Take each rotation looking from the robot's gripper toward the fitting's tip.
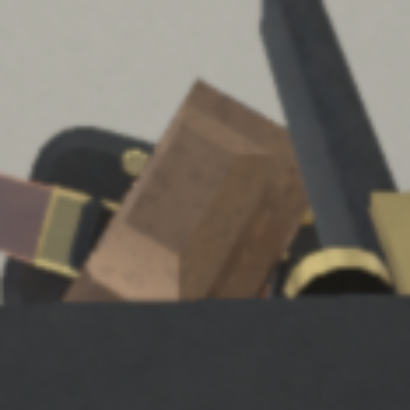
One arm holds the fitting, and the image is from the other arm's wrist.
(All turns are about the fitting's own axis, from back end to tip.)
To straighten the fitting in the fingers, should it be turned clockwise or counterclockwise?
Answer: clockwise
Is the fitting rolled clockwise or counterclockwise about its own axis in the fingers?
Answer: counterclockwise
